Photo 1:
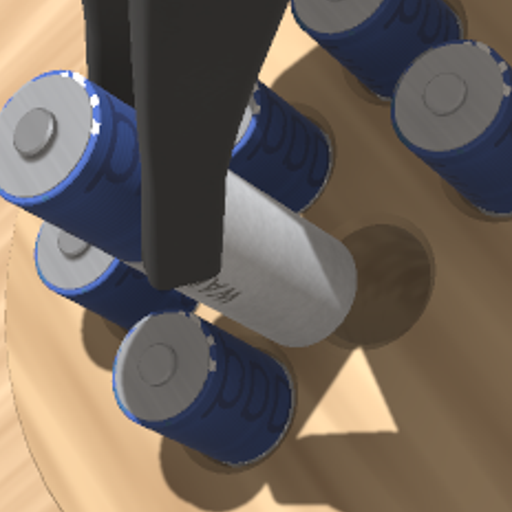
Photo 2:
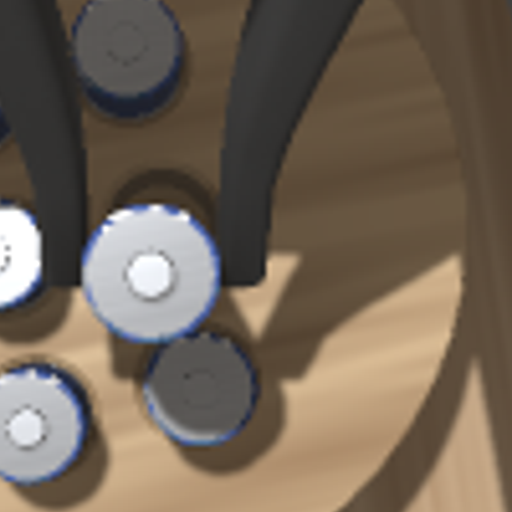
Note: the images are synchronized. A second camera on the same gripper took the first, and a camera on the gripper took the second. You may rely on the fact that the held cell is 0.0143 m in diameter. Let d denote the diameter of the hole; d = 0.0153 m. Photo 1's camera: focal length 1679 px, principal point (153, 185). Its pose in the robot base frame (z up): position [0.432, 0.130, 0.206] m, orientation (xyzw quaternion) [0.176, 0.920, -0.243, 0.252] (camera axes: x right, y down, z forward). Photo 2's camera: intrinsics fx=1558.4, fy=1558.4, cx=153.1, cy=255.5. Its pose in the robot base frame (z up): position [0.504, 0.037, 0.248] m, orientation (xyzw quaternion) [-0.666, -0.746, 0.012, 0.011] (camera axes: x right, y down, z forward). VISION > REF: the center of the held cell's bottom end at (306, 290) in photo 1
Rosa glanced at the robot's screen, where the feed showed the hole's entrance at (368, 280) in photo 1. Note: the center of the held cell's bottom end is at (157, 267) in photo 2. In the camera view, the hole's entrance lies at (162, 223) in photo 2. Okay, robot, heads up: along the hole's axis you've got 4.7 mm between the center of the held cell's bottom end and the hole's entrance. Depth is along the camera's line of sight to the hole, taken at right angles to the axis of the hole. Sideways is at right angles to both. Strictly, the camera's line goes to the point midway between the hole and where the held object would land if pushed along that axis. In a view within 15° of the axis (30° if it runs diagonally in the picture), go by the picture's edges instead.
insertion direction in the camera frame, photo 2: [0.00, 0.03, 1.00]
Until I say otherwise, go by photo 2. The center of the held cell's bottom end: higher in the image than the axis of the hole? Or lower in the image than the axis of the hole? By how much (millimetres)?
lower, 6.1 mm
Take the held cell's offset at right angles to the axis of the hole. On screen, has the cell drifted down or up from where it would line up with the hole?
Down
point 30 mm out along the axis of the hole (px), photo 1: (240, 192)
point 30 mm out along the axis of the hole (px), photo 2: (164, 209)
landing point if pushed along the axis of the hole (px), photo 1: (324, 302)
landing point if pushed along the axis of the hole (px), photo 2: (157, 268)
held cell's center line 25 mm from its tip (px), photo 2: (154, 270)
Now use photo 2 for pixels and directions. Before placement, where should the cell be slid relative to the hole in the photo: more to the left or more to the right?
It should be slid more to the right.
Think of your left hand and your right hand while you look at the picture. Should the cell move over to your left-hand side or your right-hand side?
It should move over to the right-hand side.
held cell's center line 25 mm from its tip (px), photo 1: (186, 220)
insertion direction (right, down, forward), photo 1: [0.55, 0.36, 0.76]
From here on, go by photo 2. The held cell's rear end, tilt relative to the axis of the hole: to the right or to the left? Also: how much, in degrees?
left, 1°
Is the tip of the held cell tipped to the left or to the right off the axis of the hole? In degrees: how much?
right, 1°
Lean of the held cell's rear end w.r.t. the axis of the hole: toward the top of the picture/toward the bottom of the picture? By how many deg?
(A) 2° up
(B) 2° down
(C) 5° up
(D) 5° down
B
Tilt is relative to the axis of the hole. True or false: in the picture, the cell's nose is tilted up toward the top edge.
True
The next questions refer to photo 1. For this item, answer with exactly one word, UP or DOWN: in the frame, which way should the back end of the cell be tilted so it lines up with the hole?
UP
